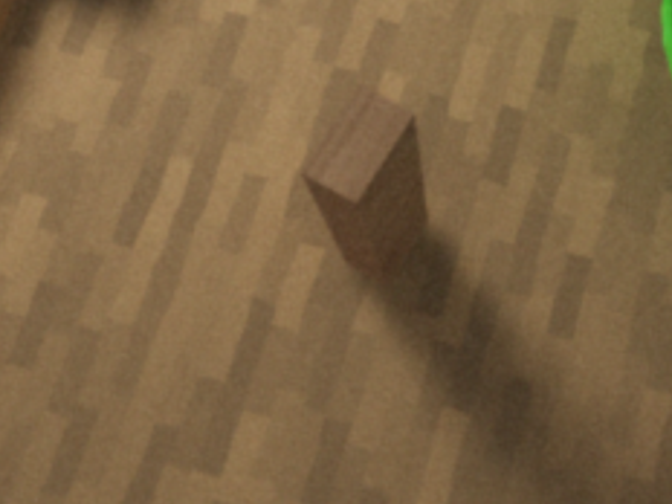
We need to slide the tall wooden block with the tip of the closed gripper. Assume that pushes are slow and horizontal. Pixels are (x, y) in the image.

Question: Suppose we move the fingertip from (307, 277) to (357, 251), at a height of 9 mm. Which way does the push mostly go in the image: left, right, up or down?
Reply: right

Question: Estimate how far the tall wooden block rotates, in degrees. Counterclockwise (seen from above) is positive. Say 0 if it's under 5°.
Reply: 0
